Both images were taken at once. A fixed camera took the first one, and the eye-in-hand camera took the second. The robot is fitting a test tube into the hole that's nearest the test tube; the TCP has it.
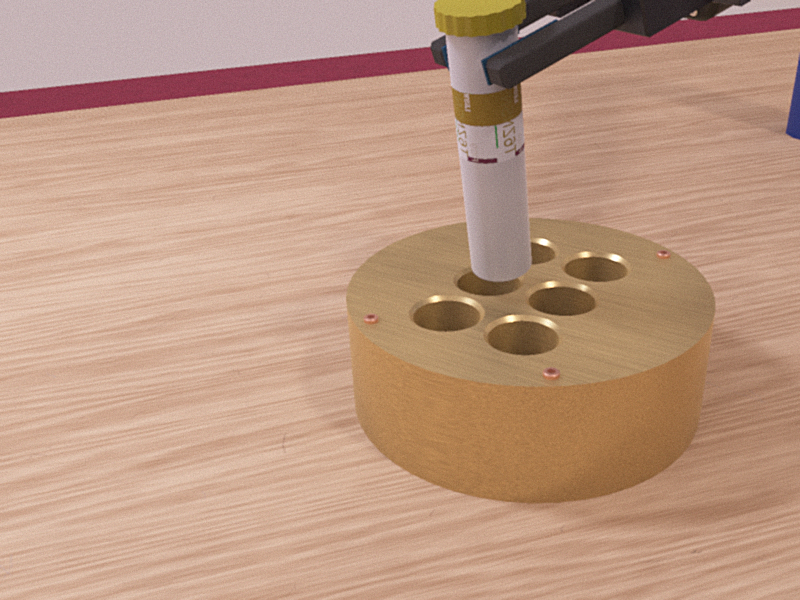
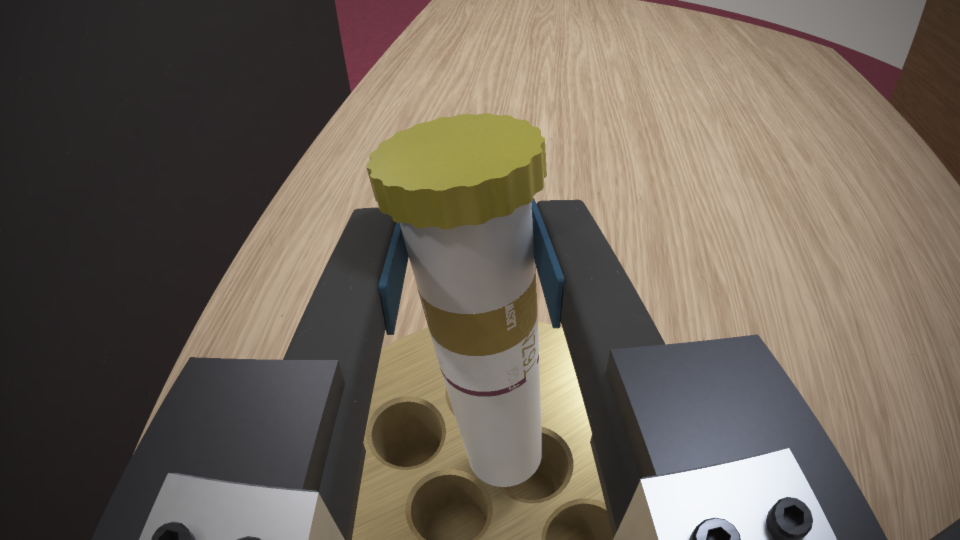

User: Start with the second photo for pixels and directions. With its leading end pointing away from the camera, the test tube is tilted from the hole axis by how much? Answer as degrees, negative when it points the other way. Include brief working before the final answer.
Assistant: Leading end at (505, 455)
50 mm back along its center line: (492, 378)
If it were straight, that would be at (512, 401)
The difference has a component of 19.9 px further from the camera
At about 3.12 px/mm, that's 19.9 / 3.12 = 6.4 mm
Its rear end leans asin(6.4 / 50) = 7° that way, so its leading end points nearer to the camera
So: -7
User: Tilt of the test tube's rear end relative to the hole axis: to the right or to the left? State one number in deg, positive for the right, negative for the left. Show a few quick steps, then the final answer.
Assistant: Leading end at (505, 455)
50 mm back along its center line: (492, 378)
If it were straight, that would be at (512, 401)
The difference has a component of 24.8 px to the left
At about 3.48 px/mm, that's 24.8 / 3.48 = 7.1 mm
Its rear end leans asin(7.1 / 50) = 8° that way, so its leading end points to the right
So: -8
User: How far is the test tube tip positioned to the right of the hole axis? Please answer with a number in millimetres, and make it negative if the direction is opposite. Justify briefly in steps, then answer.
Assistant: Leading end at (505, 455), hole at (532, 463)
Gap along the axis ≈ 12.1 mm
Pushed straight in, it lands at (504, 464)
Its miss has a component of 27.2 px to the left
Scale that way ≈ 2.49 px/mm
Offset = 27.2 / 2.49 = 10.9 mm
So: -10.9
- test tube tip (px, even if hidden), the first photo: (501, 265)
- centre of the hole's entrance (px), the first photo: (488, 279)
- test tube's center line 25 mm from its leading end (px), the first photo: (497, 219)
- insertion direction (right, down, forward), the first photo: [0.04, 0.88, 0.47]
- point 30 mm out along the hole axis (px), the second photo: (540, 438)
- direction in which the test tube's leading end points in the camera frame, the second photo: [0.13, 0.77, 0.63]
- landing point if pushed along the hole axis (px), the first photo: (501, 288)
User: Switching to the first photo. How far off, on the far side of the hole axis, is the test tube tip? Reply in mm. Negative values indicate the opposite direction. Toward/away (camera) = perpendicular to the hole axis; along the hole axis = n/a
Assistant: -9.7
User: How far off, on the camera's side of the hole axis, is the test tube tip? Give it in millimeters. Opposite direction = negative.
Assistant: 9.7
